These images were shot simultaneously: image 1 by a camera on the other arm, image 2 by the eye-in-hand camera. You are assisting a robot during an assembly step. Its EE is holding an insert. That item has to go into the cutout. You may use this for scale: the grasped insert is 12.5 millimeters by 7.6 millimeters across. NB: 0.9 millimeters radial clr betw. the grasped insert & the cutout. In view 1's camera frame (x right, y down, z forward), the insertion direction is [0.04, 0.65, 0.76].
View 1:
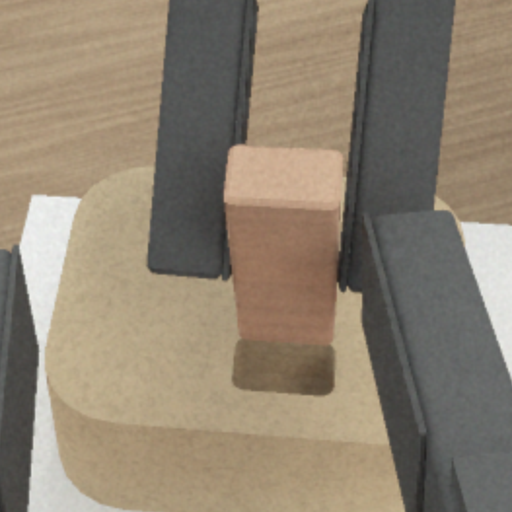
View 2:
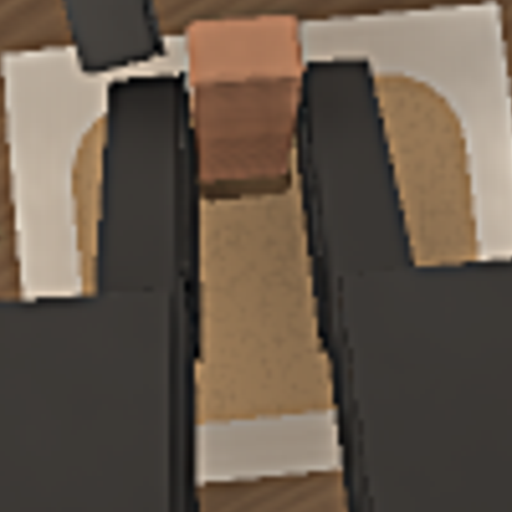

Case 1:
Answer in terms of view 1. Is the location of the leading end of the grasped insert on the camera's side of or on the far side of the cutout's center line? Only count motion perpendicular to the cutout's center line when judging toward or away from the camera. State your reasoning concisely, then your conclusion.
Bottom at [287, 318], cutout at [284, 366]
Gap along the axis ≈ 12.1 mm
Pushed straight in, it lands at [283, 371]
Its miss has a component of 5.7 px towards the camera
Scale that way ≈ 5.75 px/mm
Offset = 5.7 / 5.75 = 1.0 mm
Final answer: camera's side

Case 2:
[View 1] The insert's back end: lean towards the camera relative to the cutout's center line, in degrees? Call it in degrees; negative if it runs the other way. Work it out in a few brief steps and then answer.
Bottom at [287, 318]
30 mm back along its center line: [284, 206]
If it were straight, that would be at [298, 157]
The difference has a component of 44.2 px towards the camera
At about 6.25 px/mm, that's 44.2 / 6.25 = 7.1 mm
Its back end leans asin(7.1 / 30) = 14° that way, so its bottom points away from the camera
Final answer: 14

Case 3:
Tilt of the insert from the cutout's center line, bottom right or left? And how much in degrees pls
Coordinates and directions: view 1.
2 deg right

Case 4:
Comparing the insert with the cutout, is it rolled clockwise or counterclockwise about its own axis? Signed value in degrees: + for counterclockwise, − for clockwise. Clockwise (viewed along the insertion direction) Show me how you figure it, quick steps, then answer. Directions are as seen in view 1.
Across its bottom, its midline runs from [245, 315] to [330, 321]
Matched to the cutout, that would run from [245, 316] to [330, 320]
So it's rolled about 1° clockwise
Final answer: -1

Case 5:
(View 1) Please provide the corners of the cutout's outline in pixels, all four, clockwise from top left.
[236, 336], [336, 343], [334, 397], [230, 389]

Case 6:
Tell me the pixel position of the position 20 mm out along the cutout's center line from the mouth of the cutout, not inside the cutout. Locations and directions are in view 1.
[290, 274]

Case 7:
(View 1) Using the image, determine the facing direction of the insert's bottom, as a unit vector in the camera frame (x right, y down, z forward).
[0.10, 0.45, 0.88]

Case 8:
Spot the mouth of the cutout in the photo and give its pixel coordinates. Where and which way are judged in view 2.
[242, 166]

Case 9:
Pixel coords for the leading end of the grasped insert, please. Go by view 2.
[241, 153]

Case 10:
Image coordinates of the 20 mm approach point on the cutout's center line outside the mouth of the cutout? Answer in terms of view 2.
[241, 156]

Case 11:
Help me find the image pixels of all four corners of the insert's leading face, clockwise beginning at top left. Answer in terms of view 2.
[199, 135], [279, 129], [283, 172], [202, 178]

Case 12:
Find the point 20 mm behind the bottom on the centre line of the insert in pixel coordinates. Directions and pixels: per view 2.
[242, 102]

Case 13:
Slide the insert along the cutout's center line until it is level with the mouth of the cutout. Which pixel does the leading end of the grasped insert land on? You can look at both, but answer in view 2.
[241, 160]

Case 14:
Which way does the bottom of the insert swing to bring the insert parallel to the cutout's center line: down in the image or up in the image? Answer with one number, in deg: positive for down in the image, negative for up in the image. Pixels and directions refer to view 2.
-14

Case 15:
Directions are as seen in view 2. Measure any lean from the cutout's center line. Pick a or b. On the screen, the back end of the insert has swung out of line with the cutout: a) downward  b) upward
b
